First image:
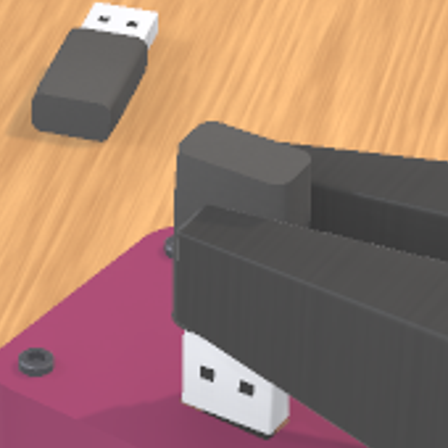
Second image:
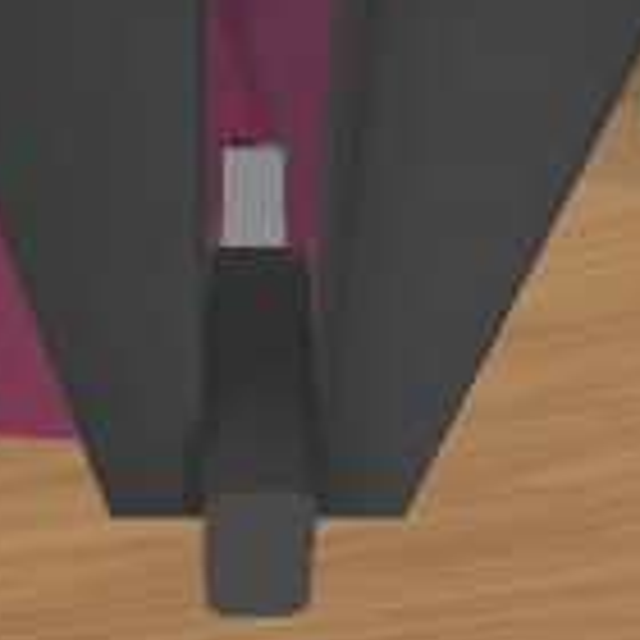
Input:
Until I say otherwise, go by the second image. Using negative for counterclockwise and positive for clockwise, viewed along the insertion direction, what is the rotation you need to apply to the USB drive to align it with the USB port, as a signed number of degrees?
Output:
+4°
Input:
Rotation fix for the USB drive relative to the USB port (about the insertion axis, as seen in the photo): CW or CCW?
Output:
CW
